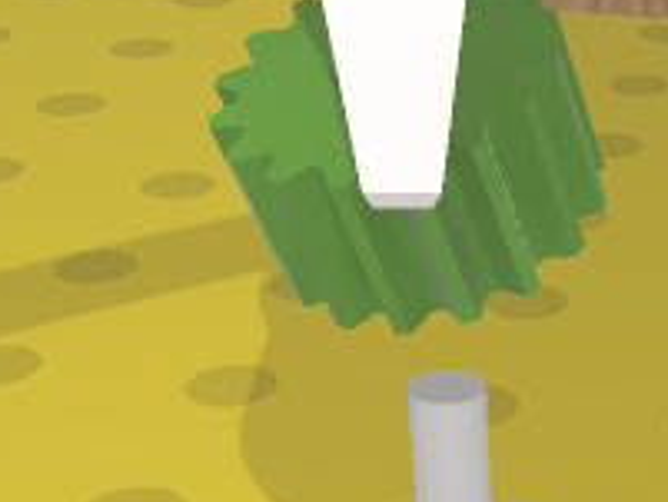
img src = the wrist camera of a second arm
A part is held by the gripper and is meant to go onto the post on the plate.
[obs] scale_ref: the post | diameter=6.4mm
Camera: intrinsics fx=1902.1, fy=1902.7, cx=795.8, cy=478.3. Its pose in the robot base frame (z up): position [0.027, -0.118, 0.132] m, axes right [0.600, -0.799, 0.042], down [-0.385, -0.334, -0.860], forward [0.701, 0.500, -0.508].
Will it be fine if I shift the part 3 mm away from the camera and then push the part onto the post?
Not yet. Tilt the part's rear end 15° right and 16° away from the camera, pivoting on its lower end. Then make that move, and push it straight on.
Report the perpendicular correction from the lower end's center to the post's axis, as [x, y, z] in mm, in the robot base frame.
[1.6, 2.5, 0.0]
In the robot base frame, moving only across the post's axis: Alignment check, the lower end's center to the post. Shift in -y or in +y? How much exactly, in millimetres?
3 mm +y
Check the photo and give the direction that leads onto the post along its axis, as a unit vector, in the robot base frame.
[0.00, 0.00, -1.00]
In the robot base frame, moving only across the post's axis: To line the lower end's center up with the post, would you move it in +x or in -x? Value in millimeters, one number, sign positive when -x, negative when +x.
-2
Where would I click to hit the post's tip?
(446, 386)
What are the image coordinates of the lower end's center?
(443, 214)
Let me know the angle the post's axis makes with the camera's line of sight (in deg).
62
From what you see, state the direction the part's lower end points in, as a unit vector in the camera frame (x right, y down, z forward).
[0.17, 0.64, 0.75]
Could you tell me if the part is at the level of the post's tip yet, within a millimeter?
No
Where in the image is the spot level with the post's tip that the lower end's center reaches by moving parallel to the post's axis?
(454, 402)
